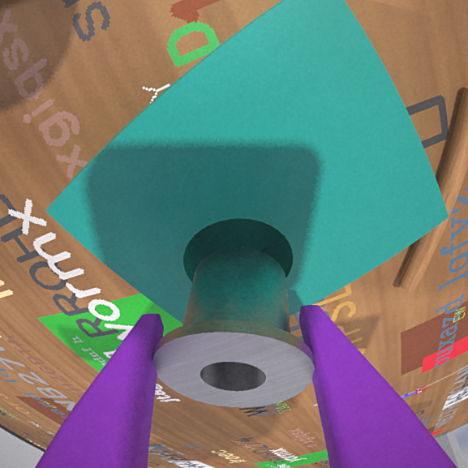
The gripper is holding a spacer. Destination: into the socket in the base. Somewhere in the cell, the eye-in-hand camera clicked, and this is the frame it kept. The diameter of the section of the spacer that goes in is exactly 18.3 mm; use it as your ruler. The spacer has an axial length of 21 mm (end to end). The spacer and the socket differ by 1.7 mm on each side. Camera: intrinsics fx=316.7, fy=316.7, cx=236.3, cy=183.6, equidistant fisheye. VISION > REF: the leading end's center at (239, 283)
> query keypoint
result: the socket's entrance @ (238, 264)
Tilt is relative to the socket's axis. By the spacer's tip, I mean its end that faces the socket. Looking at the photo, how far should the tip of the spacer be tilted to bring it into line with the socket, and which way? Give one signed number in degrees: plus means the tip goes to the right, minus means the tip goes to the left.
-5°
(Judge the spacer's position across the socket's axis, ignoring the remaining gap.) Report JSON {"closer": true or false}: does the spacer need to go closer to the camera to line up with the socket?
{"closer": true}
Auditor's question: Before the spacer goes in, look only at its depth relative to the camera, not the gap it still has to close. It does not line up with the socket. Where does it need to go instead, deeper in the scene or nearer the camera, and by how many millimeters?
Nearer the camera, 3.5 mm
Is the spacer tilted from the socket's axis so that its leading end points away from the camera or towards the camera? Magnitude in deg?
away, 1 deg
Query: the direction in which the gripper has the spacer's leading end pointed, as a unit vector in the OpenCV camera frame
[0.06, -0.45, 0.89]
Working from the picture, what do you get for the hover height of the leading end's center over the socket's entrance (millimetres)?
1.8 mm
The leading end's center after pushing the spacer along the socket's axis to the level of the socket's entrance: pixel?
(239, 276)
